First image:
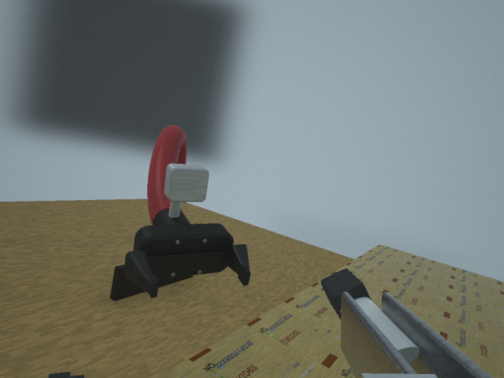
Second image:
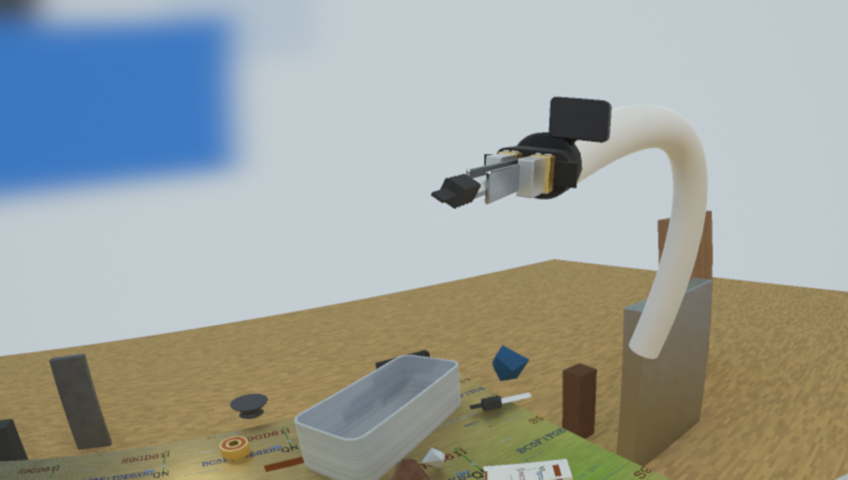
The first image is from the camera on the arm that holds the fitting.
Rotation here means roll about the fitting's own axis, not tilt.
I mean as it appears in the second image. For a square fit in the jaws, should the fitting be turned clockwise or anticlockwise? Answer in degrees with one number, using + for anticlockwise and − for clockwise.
25.6

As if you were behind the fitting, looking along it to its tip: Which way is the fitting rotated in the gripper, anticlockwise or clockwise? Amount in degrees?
anticlockwise, 25.6°
